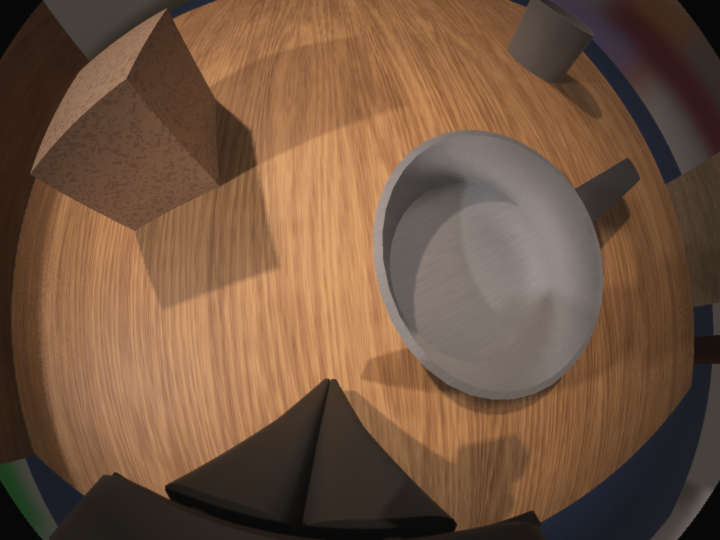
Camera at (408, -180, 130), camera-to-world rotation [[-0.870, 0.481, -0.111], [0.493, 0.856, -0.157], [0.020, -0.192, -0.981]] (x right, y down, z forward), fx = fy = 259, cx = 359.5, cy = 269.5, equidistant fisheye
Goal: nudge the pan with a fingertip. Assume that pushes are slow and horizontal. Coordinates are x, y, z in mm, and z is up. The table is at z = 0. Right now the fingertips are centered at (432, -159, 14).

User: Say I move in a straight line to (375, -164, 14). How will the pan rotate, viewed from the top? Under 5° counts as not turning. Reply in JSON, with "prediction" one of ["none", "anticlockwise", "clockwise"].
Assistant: {"prediction": "none"}

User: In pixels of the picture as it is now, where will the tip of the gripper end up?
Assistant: (434, 314)
